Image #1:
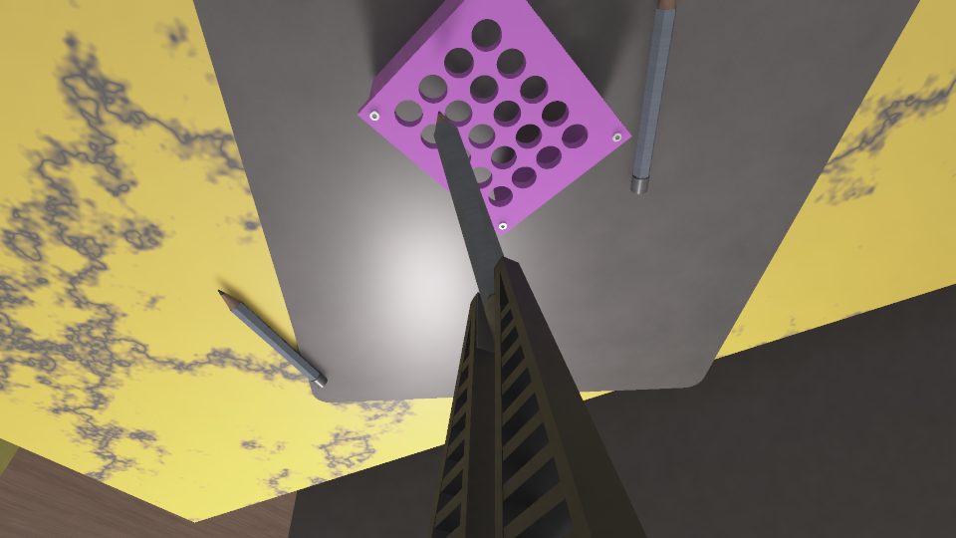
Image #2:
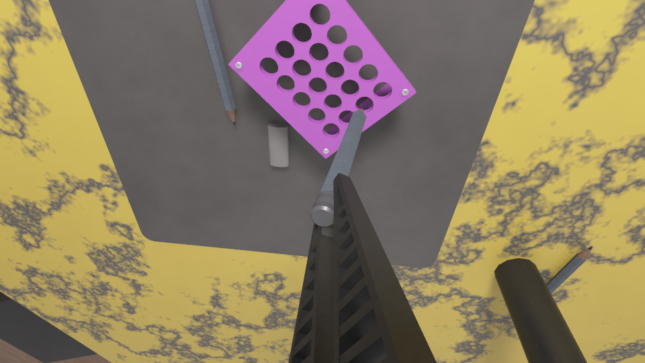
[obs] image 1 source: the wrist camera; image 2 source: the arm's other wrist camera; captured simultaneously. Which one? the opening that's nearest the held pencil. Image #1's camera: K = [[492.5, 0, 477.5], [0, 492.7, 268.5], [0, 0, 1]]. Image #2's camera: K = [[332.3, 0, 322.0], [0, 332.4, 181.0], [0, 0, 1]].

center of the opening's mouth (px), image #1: (433, 89)
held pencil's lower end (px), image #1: (439, 112)
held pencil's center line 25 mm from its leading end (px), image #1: (449, 143)
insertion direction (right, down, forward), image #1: [-0.08, -0.66, 0.75]
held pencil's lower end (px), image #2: (361, 108)
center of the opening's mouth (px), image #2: (364, 105)
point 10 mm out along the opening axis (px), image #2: (364, 111)
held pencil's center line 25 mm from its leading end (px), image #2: (356, 122)
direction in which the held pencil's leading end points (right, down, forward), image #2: [0.22, -0.52, 0.82]
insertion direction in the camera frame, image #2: [0.09, -0.59, 0.80]
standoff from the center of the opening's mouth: 15.1 mm
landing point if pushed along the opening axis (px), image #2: (361, 99)
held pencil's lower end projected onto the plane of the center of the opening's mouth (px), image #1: (438, 98)
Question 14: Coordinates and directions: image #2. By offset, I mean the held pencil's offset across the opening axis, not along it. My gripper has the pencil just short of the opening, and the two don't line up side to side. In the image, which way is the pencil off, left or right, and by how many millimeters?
Left, 1.8 mm
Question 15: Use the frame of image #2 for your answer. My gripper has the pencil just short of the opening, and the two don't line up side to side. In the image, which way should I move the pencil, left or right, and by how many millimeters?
Right, 1.8 mm
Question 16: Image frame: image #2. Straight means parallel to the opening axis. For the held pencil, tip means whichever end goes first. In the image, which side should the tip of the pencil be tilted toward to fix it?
Left
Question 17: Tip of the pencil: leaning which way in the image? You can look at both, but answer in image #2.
Right
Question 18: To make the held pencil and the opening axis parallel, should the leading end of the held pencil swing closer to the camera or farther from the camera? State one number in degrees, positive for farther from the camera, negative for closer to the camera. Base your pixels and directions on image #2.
-5
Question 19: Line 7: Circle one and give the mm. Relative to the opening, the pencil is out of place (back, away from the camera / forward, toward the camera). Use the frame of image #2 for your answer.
Forward, toward the camera, 4.2 mm
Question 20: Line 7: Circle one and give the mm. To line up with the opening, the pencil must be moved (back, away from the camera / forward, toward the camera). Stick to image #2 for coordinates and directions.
Back, away from the camera, 4.2 mm
